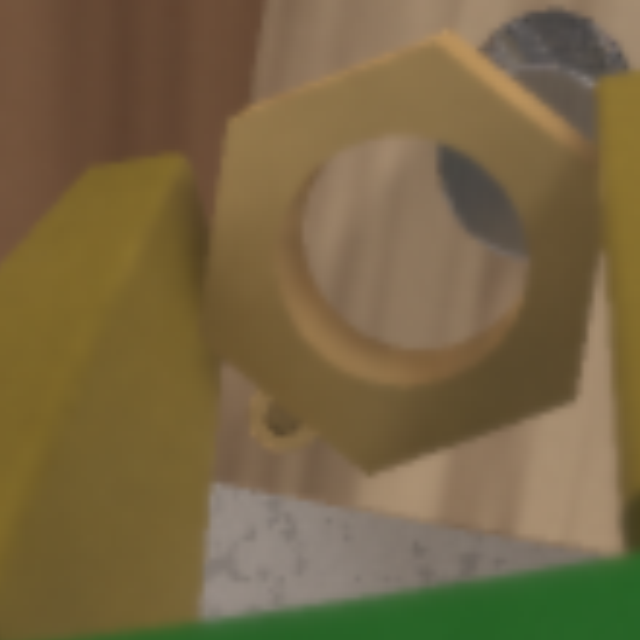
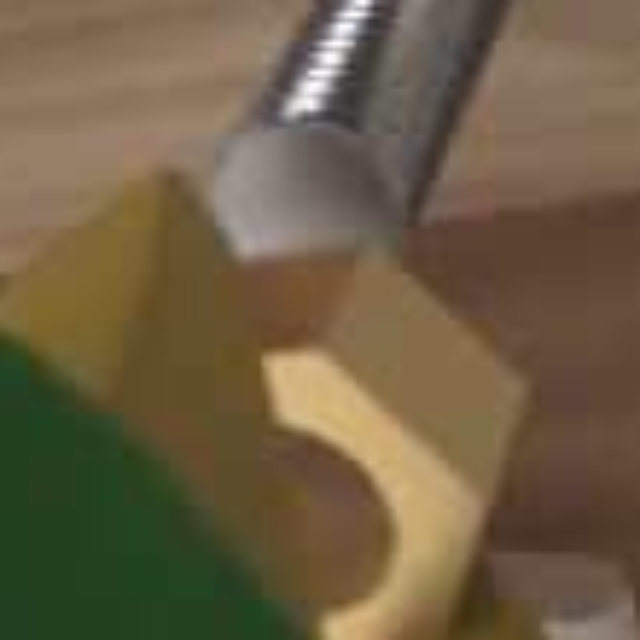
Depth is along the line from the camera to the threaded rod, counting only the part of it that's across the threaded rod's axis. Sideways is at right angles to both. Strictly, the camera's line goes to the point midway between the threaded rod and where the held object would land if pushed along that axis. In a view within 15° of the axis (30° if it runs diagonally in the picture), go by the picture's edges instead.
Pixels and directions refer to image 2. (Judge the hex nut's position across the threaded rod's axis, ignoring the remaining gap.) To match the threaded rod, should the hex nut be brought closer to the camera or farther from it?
Closer
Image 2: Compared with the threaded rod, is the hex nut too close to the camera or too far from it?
Too far
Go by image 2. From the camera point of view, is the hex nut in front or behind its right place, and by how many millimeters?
Behind, 2 mm
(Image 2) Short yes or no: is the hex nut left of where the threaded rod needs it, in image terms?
No
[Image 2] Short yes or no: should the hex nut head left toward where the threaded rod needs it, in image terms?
Yes
